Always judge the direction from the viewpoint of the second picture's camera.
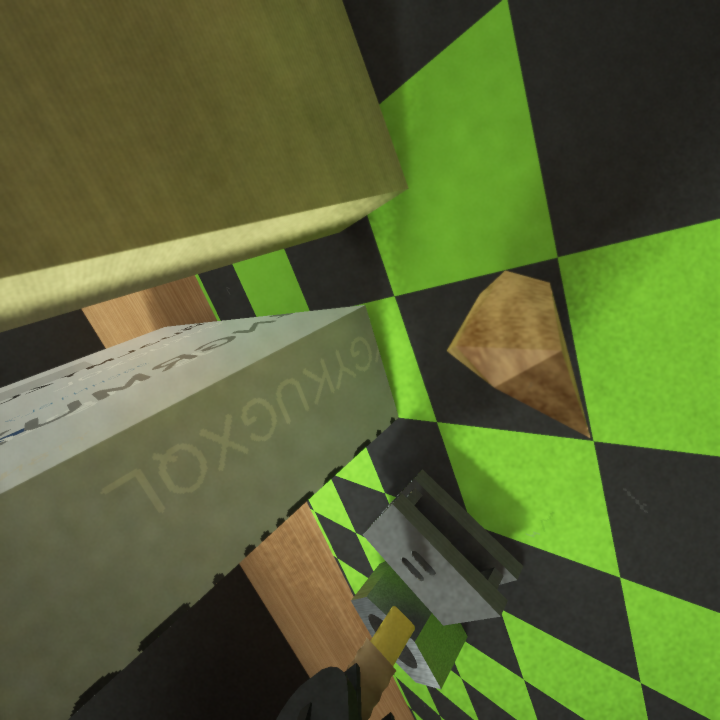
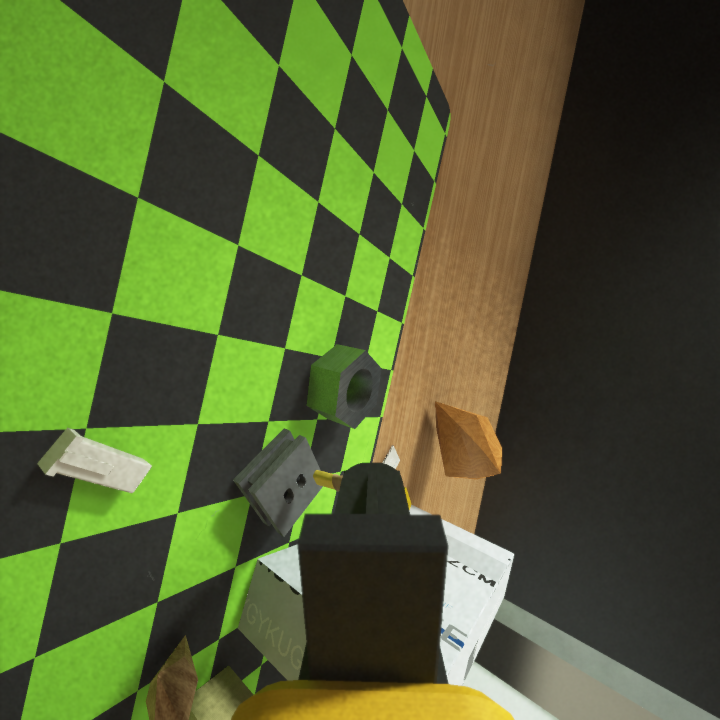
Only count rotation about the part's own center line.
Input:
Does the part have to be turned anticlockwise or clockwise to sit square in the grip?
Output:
Clockwise
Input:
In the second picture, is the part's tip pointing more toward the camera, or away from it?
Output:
Away
